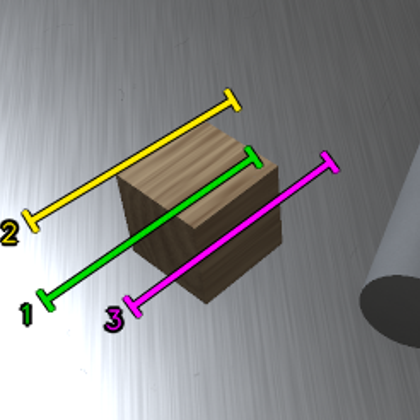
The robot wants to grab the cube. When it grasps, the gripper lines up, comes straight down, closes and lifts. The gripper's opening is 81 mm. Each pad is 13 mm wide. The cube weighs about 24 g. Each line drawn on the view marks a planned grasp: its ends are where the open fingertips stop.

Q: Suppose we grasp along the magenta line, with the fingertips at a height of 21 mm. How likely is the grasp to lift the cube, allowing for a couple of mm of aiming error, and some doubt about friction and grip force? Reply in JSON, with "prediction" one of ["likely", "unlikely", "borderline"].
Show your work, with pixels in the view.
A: Open fingertips: (132, 306) and (330, 162)
Way in: clear.
The fingers overlap it by 13 mm from their tips.
Width at the pads: 33 mm
Once gripped, the pads press on it head-on.
Weight: about 24 g
Center of mass: (202, 209), 16 mm horizontally from the middle of where it's gripped
The pads can hold that.
Answer: {"prediction": "likely"}
